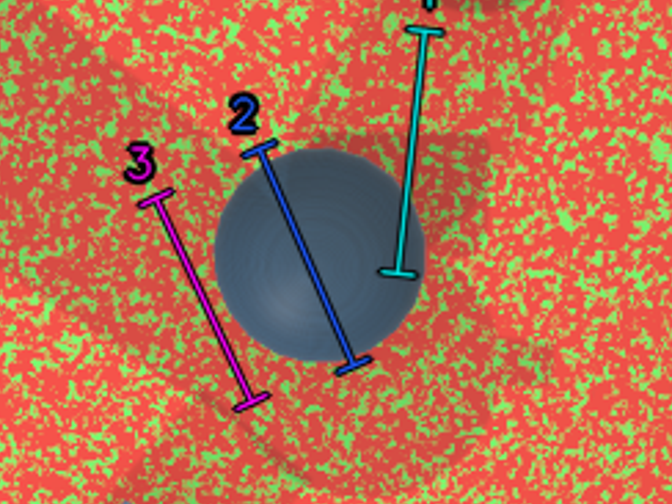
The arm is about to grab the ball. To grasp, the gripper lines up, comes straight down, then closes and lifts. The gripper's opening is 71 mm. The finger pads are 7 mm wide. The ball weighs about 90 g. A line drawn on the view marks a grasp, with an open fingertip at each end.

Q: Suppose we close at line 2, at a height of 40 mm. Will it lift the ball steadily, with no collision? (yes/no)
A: yes
